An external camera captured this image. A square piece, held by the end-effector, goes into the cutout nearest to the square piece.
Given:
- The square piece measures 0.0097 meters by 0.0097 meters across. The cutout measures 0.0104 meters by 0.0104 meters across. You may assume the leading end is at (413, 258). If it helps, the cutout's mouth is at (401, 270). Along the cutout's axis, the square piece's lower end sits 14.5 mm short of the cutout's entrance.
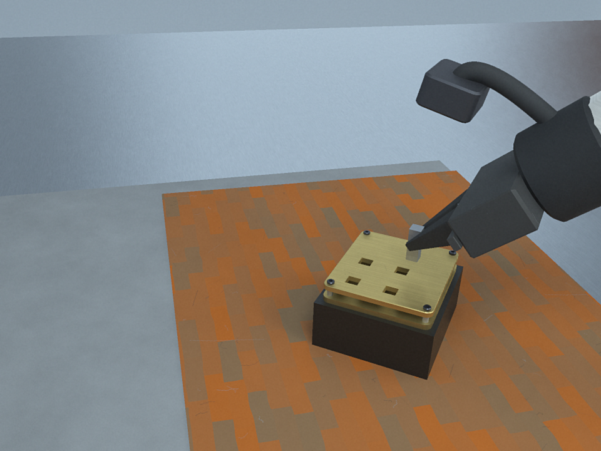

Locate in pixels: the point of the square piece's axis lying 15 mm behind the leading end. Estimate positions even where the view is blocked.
(415, 242)
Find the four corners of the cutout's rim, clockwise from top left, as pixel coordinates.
(397, 266), (409, 269), (406, 275), (394, 272)
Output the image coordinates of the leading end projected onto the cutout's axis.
(403, 255)
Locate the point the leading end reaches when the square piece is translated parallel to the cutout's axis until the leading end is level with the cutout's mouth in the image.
(411, 273)
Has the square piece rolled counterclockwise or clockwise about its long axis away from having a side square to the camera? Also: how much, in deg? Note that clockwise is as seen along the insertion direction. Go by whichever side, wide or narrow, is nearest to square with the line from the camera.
Hard to tell from this view: somewhere between 30 degrees clockwise and 8 degrees counterclockwise. I'd look again from closer, or from another side.
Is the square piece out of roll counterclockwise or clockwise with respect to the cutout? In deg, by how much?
Can't tell exactly from this view: probably between 25 degrees clockwise and 13 degrees counterclockwise. I'd look again from closer, or from another side.
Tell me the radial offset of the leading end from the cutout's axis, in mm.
7.9 mm
